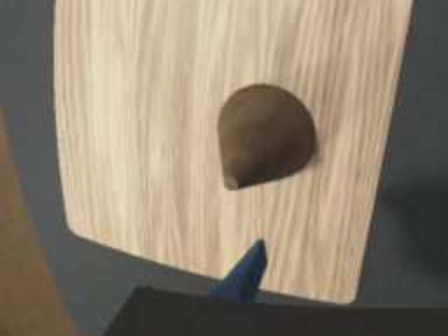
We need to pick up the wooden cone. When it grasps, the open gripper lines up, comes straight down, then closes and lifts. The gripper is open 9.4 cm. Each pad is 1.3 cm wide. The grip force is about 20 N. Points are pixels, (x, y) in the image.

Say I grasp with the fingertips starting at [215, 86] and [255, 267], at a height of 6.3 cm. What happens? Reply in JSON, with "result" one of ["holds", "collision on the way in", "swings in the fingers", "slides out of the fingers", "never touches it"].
{"result": "holds"}
